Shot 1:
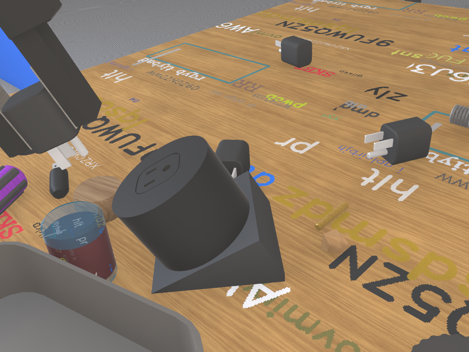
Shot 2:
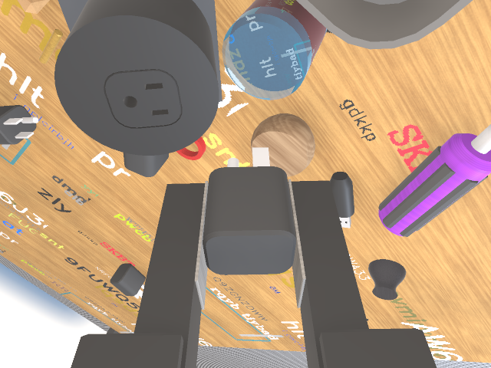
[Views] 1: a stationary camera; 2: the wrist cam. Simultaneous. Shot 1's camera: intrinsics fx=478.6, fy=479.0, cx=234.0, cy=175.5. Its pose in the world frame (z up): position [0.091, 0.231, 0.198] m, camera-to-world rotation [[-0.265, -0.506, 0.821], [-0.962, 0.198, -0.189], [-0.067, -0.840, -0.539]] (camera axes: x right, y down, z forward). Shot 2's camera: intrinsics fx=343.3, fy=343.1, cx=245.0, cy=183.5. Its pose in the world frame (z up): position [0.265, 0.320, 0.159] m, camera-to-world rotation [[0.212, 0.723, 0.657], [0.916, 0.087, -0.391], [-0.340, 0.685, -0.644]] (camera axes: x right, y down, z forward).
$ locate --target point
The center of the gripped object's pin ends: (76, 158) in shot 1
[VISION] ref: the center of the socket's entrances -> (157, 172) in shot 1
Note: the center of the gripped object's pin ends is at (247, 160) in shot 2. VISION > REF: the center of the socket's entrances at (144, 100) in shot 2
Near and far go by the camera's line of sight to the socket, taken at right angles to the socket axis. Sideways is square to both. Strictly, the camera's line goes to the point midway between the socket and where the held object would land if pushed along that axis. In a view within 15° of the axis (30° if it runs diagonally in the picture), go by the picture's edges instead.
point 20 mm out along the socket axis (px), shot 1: (136, 146)
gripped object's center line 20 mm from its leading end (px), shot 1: (56, 131)
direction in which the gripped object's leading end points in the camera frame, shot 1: [0.41, 0.73, 0.54]
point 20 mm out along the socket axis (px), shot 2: (140, 129)
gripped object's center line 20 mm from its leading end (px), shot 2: (248, 196)
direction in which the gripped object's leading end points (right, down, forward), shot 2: [-0.01, -0.70, 0.72]
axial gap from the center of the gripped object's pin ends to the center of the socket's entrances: 26.5 mm
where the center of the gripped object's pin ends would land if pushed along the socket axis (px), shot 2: (240, 122)
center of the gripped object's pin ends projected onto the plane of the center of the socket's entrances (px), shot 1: (105, 189)
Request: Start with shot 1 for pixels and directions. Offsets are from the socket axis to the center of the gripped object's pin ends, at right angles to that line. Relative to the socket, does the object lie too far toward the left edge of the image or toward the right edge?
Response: It lies too far toward the left edge.
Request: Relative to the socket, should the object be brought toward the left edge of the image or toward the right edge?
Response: It should be brought toward the right edge.
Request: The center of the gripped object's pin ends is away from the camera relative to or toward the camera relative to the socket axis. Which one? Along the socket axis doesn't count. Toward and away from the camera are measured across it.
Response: away
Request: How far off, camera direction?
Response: 31.9 mm too far from the camera.
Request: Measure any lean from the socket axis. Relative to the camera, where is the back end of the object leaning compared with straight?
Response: Toward the camera
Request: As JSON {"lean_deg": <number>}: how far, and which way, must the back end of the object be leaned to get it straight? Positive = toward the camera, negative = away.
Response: {"lean_deg": -4.9}
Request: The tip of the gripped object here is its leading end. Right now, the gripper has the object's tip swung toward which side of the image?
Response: Left
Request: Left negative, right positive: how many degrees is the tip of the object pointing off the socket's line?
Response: -4.8°
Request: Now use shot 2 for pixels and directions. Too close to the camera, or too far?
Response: Too far.
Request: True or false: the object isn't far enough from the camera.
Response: False
